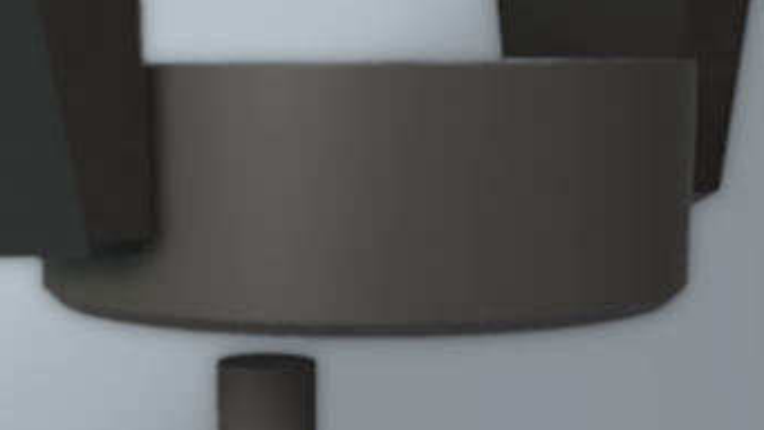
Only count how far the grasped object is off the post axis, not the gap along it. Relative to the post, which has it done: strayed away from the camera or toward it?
toward

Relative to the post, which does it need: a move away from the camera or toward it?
away

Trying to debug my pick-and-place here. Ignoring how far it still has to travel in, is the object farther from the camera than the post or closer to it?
Closer

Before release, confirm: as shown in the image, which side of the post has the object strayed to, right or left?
Right

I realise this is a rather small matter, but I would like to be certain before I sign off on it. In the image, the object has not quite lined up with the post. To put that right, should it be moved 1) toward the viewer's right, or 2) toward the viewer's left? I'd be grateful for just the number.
2
